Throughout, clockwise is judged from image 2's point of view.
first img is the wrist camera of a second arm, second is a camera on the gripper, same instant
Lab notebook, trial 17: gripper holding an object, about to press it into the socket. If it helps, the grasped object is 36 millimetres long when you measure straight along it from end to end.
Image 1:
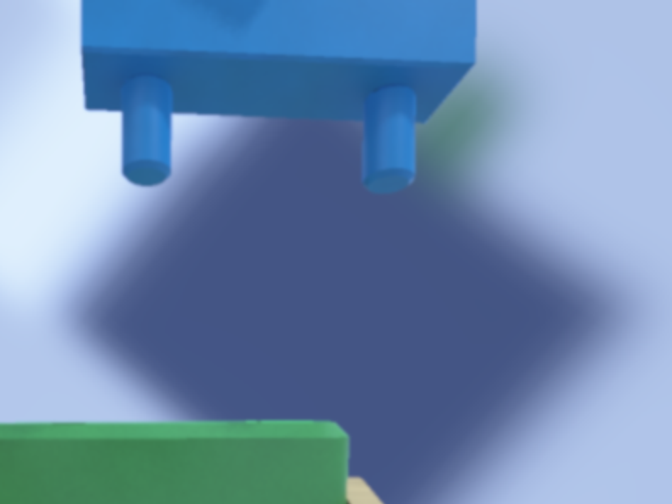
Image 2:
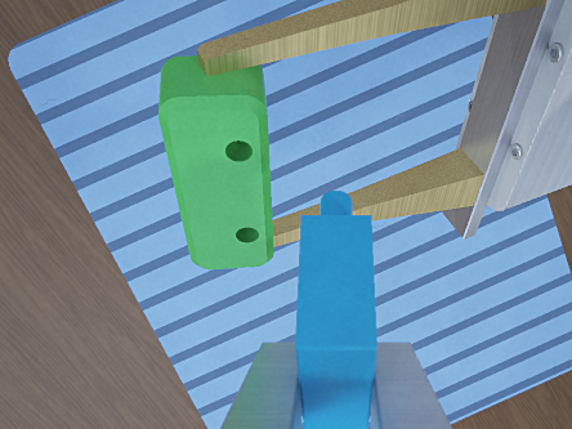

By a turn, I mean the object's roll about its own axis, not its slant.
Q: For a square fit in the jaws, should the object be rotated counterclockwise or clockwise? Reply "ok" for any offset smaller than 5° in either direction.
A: ok
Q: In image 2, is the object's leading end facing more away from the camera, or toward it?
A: Away
